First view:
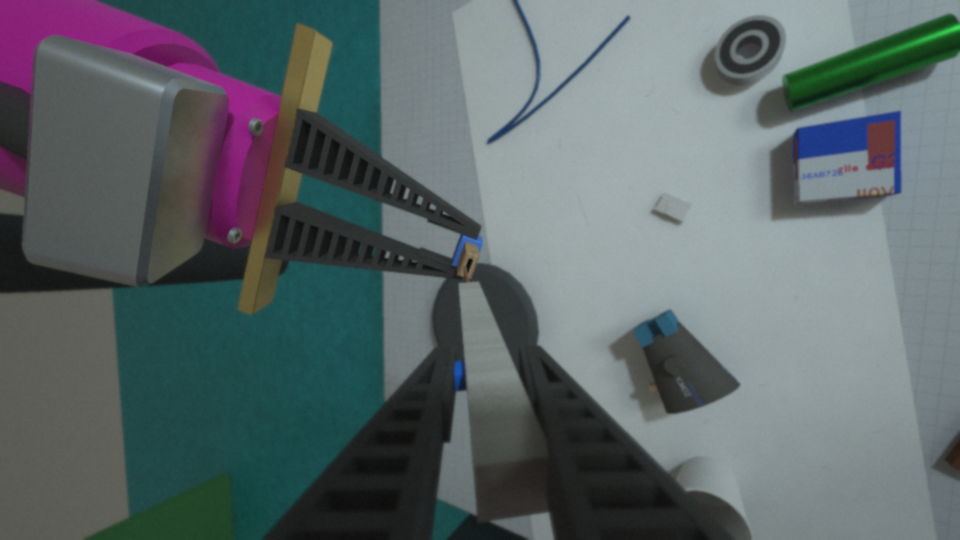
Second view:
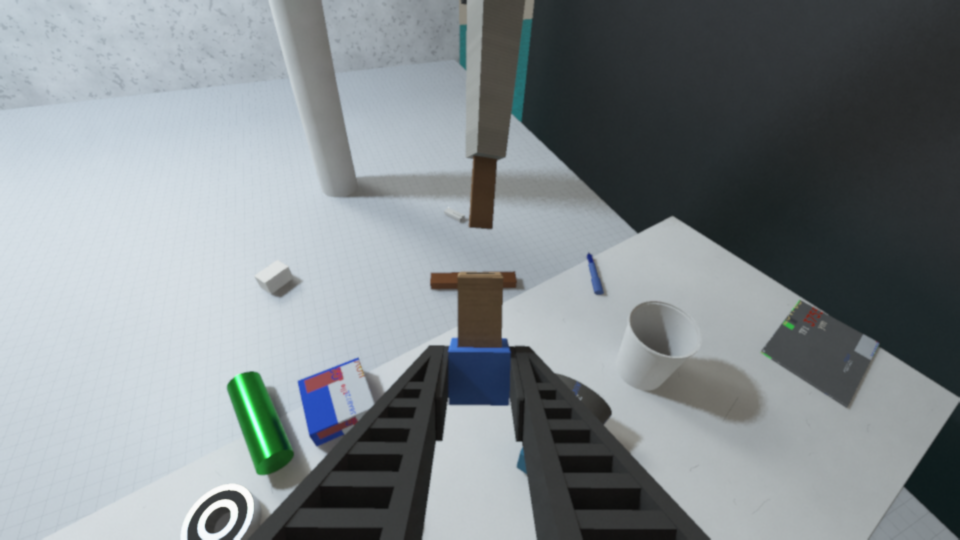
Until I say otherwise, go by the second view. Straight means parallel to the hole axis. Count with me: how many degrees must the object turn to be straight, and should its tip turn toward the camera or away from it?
6 degrees, away from the camera.

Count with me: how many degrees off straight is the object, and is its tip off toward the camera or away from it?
6 degrees, toward the camera.

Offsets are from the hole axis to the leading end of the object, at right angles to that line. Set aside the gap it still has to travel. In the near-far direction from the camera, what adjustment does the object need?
Move it farther from the camera.

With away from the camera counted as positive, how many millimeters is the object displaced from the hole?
-1.2 mm

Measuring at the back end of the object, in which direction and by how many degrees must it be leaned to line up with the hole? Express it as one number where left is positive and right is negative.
+3°

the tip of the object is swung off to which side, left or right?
left

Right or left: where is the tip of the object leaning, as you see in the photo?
left
